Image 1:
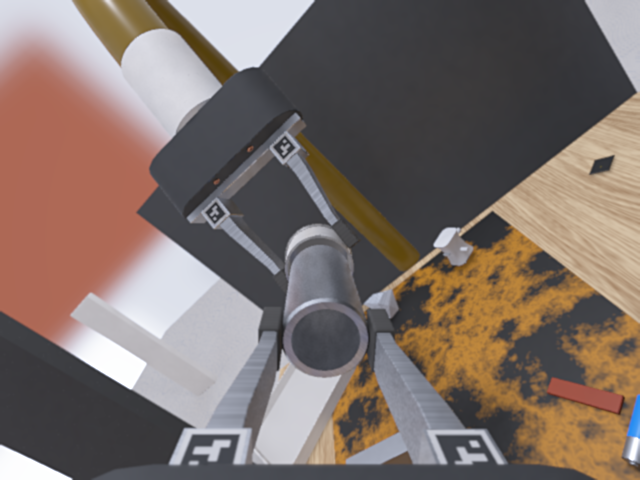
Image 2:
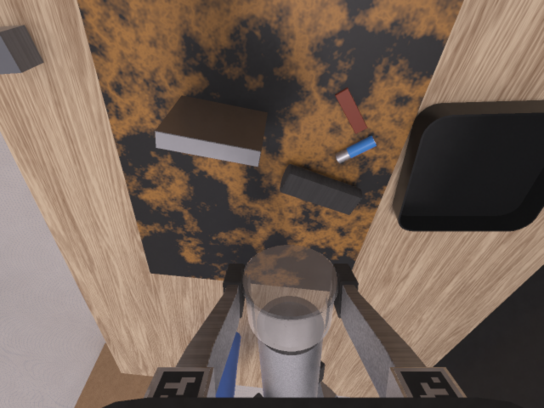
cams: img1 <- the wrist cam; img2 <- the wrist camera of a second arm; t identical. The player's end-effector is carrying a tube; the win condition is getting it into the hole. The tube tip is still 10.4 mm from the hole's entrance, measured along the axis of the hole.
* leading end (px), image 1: (320, 273)
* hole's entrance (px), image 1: (319, 268)
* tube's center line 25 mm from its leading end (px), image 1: (321, 288)
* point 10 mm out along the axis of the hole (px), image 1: (319, 273)
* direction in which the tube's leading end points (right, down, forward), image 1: [-0.03, -0.26, 0.96]
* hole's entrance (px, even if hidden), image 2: (289, 311)
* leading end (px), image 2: (290, 322)
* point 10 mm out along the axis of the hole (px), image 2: (289, 322)
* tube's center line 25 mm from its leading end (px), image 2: (290, 347)
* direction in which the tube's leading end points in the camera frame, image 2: [-0.03, -0.83, -0.56]
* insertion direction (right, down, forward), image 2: [-0.03, -0.83, -0.56]
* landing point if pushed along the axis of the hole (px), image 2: (290, 311)
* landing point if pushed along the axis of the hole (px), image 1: (319, 268)
